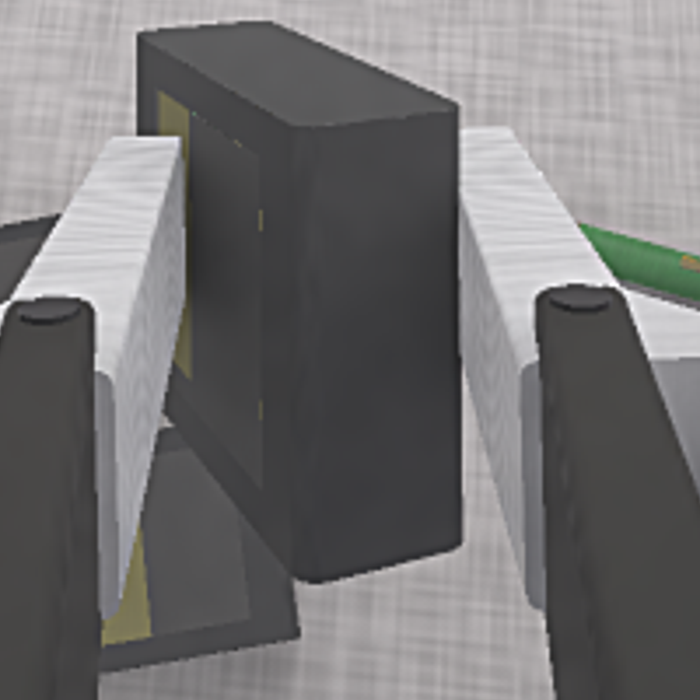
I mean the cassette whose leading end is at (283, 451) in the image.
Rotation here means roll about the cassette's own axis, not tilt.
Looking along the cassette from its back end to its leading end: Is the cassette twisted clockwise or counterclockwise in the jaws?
Counterclockwise

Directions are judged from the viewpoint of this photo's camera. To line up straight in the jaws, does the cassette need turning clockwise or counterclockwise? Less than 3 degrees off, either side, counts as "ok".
Clockwise
